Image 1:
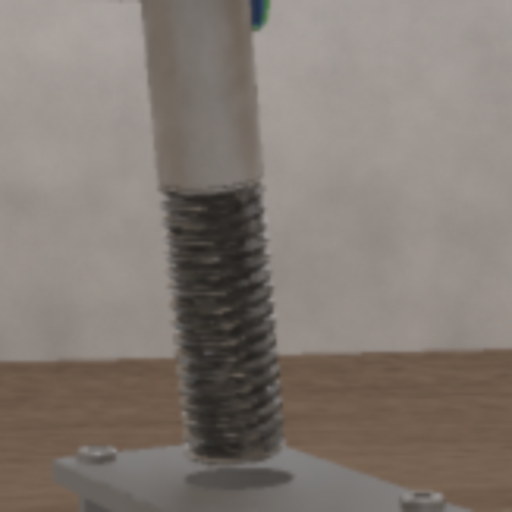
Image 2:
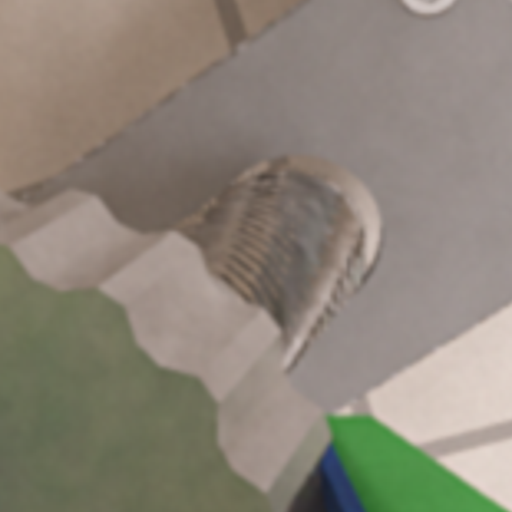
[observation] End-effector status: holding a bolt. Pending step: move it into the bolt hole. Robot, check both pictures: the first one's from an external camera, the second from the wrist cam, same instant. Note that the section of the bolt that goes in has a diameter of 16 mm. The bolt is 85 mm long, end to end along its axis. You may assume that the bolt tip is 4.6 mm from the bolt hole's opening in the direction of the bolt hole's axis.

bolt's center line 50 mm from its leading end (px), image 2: [137, 388]
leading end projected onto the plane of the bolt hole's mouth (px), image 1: [235, 478]
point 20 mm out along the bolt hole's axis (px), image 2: [293, 289]
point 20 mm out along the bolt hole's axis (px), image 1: [236, 347]
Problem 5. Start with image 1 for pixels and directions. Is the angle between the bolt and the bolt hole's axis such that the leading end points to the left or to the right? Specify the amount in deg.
right, 4°
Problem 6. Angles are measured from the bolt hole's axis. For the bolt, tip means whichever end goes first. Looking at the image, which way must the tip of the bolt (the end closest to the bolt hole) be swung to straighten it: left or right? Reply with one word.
left
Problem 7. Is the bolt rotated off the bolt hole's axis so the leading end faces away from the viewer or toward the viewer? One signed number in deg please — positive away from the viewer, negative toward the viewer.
11
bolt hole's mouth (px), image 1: [239, 478]
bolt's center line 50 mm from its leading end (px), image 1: [206, 126]
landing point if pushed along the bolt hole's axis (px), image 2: [291, 230]
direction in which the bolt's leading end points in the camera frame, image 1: [0.07, 0.96, 0.28]
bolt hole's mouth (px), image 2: [297, 235]
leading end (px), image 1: [234, 448]
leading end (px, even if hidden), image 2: [290, 242]
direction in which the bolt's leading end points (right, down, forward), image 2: [0.38, -0.23, 0.90]
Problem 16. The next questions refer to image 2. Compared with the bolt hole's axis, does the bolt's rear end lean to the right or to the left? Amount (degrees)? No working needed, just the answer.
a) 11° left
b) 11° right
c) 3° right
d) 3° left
a
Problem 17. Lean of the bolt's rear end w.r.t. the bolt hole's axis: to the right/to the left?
left
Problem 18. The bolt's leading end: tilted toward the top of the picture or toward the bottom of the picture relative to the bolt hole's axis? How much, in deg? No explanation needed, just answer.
down, 1°
